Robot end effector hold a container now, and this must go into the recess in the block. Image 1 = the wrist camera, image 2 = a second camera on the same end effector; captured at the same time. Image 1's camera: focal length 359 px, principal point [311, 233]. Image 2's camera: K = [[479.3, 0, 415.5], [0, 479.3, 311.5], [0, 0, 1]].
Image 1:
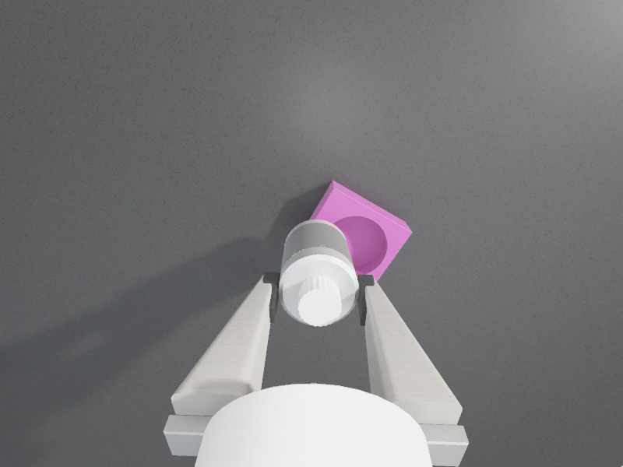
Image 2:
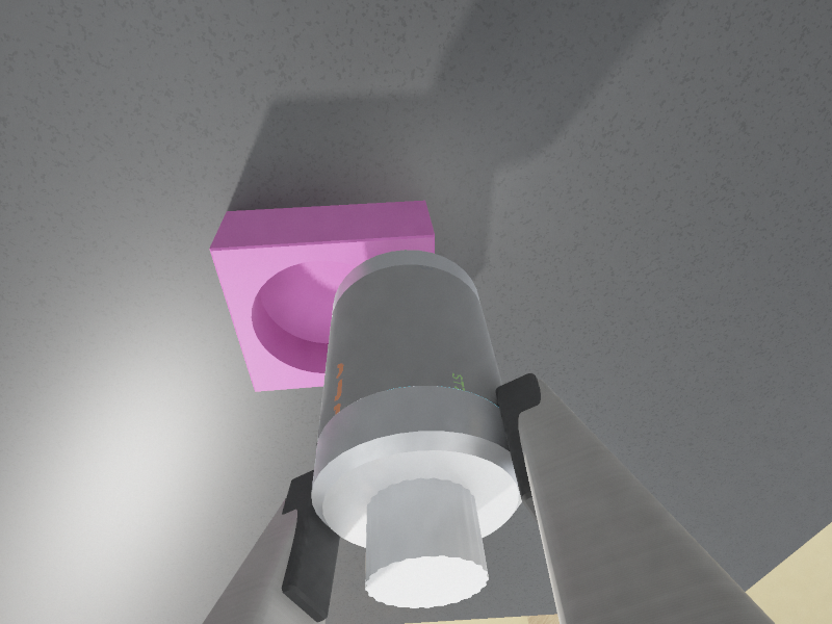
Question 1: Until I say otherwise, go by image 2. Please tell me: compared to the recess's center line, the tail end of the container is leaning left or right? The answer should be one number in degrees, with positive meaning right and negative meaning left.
-2

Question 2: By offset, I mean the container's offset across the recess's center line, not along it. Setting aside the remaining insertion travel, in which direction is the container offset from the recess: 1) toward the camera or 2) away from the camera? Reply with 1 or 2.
1

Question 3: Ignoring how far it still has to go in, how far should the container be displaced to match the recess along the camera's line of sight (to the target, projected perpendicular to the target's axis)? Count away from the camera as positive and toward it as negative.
+10.8 mm

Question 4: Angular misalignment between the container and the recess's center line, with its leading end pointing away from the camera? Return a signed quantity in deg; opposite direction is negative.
-1

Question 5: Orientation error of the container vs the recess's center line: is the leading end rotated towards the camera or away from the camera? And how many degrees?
Towards, 1°

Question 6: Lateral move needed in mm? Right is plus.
-21.5 mm

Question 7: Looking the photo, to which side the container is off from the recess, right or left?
Right
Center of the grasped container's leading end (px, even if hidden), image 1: [315, 247]
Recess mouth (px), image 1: [354, 247]
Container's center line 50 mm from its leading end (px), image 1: [318, 288]
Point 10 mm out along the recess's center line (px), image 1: [355, 253]
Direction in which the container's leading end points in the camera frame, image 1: [-0.02, -0.34, 0.94]
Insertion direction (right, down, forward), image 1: [0.03, -0.34, 0.94]
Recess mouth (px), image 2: [326, 322]
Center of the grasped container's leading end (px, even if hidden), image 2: [406, 307]
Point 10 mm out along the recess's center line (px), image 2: [324, 346]
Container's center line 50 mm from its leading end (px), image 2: [419, 483]
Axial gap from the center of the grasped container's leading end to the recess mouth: 8.4 mm
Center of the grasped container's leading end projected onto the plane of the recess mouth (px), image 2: [403, 288]
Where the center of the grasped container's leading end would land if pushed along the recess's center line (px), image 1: [315, 242]

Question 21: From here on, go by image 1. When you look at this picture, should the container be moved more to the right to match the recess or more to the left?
right
